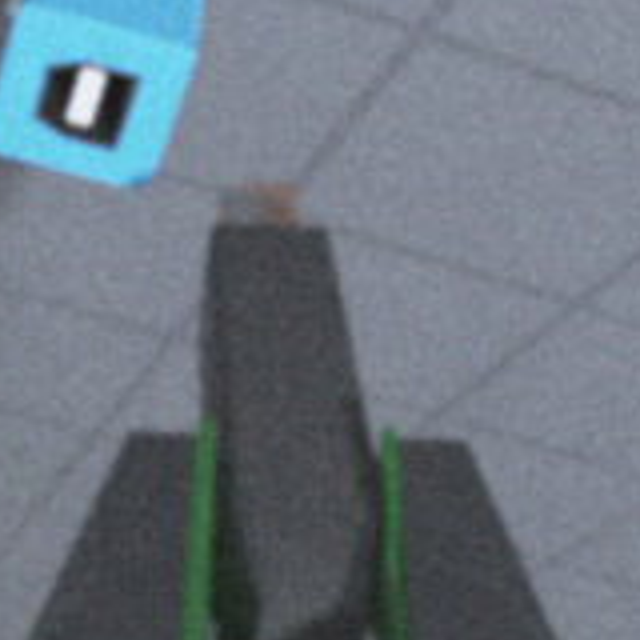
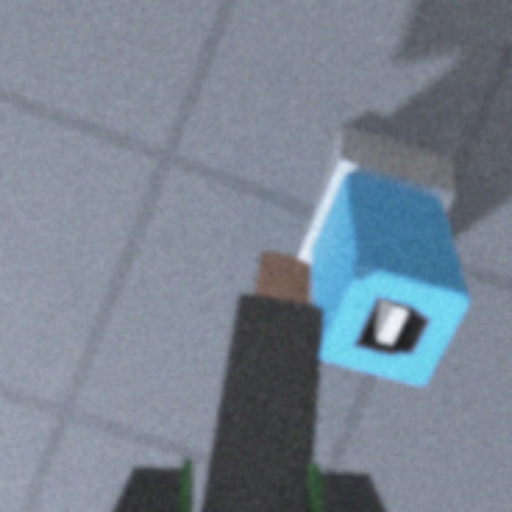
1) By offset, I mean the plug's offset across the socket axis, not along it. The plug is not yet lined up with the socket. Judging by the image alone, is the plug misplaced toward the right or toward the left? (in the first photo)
Toward the right
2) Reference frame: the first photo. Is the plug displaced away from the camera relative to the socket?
Yes
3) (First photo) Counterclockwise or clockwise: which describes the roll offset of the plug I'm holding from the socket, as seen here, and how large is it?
Counterclockwise, 11°.
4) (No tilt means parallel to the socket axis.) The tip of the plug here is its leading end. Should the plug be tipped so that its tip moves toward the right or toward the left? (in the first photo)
Its tip should move toward the right.
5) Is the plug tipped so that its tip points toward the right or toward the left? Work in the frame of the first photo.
Its tip points toward the left.
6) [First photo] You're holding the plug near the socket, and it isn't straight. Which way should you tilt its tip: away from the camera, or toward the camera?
toward
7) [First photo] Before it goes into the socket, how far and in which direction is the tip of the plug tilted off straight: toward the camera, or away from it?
7° away from the camera
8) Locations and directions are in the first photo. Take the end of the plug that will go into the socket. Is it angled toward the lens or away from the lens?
Away from the lens
